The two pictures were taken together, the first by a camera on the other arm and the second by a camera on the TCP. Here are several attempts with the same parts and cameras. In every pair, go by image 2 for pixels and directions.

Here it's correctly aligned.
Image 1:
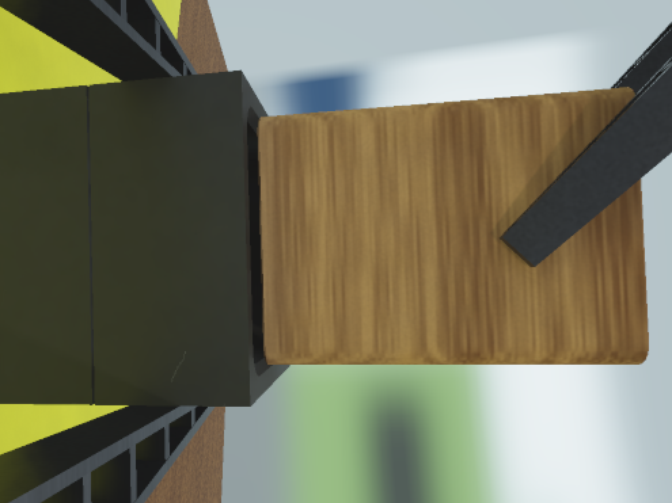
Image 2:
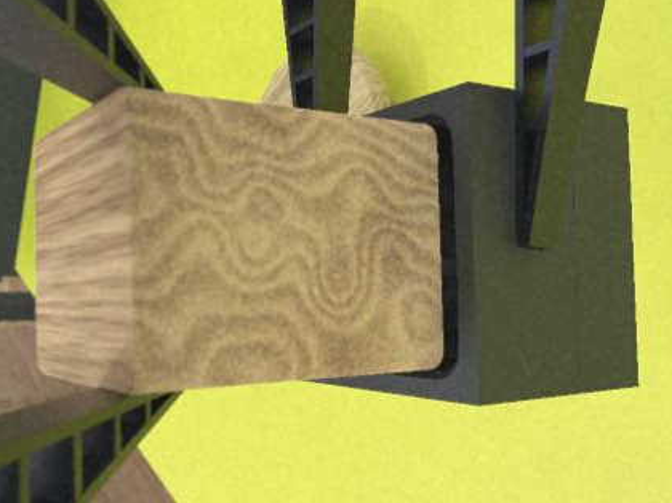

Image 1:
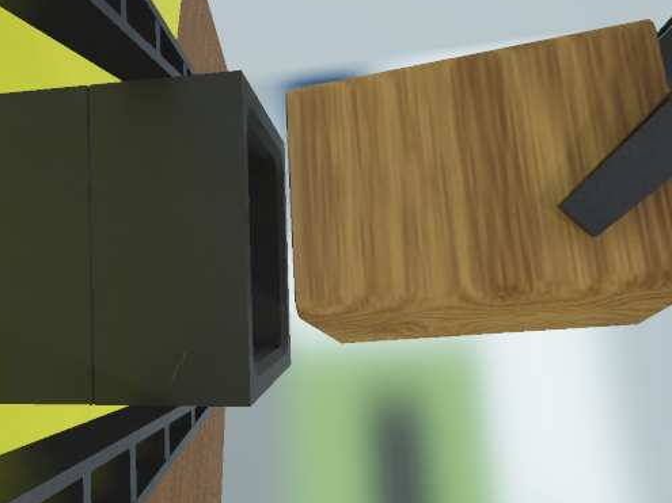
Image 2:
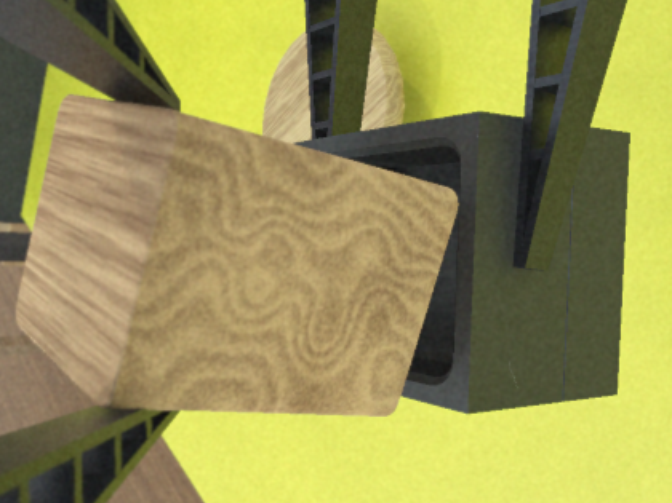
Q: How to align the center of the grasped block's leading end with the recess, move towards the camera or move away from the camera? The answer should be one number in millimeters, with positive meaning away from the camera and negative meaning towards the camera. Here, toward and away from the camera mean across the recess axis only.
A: 4
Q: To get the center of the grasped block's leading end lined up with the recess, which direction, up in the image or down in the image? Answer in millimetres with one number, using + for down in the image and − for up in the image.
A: -5
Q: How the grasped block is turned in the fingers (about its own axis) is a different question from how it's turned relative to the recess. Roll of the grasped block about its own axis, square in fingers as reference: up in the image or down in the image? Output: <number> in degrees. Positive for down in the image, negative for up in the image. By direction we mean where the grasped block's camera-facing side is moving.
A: 17
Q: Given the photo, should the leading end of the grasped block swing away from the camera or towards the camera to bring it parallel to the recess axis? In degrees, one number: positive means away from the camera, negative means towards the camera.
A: -4
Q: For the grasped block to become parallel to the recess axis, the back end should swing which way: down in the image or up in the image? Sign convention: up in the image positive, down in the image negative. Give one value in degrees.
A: -7
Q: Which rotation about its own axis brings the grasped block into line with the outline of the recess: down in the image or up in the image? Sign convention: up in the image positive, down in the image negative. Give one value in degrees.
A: 12
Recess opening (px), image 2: [367, 258]
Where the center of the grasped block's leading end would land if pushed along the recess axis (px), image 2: [379, 277]
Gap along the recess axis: 12 mm

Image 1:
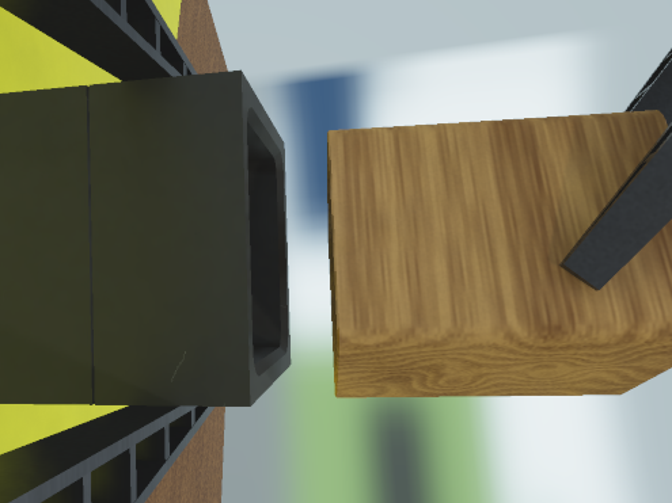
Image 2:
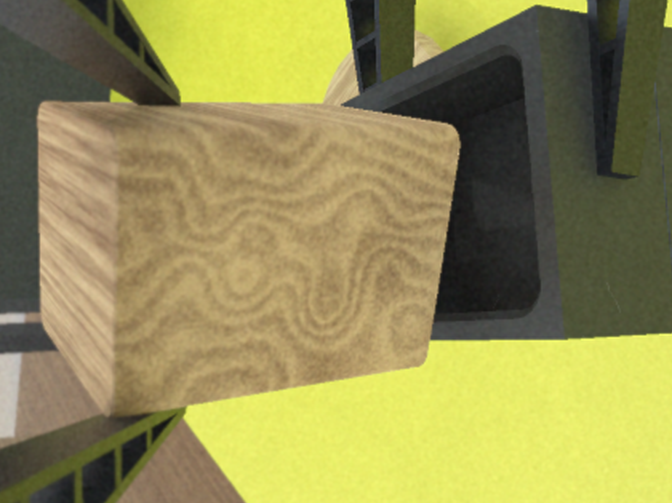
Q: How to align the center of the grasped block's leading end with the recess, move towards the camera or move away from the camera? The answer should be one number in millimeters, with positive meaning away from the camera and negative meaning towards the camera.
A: -6
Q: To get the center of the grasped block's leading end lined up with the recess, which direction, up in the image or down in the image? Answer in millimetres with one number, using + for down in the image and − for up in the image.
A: -7
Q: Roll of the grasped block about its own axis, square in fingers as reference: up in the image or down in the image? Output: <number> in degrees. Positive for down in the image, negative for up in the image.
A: 19
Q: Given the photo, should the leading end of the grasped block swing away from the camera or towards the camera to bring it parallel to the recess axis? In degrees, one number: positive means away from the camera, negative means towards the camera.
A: -1
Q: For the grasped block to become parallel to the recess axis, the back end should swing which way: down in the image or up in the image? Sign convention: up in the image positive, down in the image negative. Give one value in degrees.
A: 4
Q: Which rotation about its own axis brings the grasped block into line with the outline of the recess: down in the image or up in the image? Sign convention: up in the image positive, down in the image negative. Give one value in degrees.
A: 22
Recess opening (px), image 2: [431, 199]
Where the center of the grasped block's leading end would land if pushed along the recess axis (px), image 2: [413, 226]
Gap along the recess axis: 15 mm

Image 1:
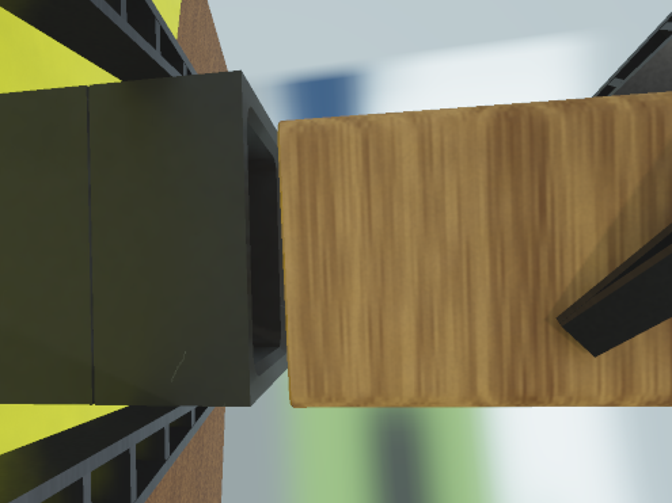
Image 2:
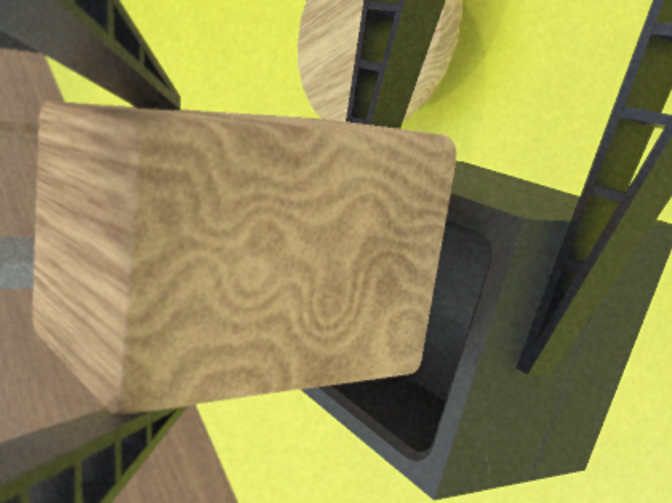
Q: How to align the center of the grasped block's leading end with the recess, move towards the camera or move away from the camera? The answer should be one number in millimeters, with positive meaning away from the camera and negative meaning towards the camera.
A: 3
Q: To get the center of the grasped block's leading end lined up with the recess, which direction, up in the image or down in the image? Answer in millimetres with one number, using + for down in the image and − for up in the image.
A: 19
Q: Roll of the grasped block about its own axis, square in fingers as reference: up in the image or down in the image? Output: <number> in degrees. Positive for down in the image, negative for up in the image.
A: 17
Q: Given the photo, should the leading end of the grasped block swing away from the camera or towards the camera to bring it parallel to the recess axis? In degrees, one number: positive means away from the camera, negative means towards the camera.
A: 0
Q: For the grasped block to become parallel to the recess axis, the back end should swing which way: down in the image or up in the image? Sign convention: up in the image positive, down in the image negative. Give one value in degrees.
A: 2
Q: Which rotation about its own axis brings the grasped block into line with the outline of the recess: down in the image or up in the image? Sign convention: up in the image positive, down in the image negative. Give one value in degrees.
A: -6
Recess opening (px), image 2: [373, 308]
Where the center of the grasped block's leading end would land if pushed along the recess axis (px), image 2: [379, 237]
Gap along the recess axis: 8 mm

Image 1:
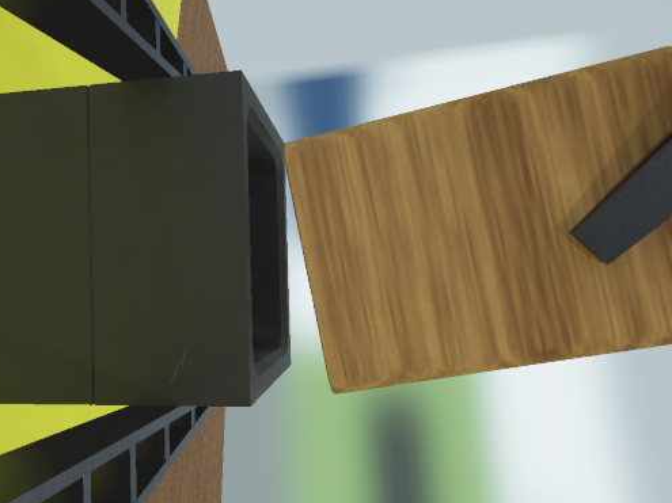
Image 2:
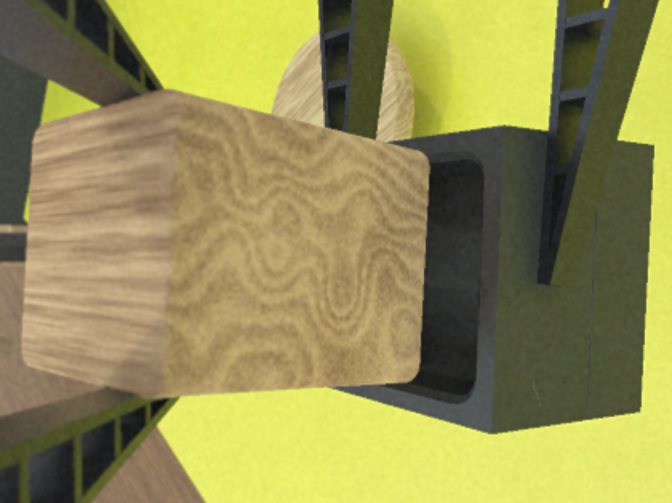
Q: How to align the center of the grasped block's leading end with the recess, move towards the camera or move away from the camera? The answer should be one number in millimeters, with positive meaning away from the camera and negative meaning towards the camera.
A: -6
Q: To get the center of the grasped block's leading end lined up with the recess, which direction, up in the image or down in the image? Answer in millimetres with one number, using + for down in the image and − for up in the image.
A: 2
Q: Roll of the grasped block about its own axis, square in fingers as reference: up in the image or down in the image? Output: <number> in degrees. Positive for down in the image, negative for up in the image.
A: 4
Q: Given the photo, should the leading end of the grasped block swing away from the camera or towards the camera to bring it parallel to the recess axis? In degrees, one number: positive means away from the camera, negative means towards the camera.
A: -10
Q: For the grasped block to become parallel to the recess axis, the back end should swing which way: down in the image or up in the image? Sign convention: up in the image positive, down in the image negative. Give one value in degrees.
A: -3
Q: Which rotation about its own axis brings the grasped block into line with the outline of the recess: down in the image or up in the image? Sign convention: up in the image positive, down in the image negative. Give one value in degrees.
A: -2
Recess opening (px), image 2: [386, 273]
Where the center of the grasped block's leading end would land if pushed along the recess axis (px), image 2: [371, 265]
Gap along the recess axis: 13 mm
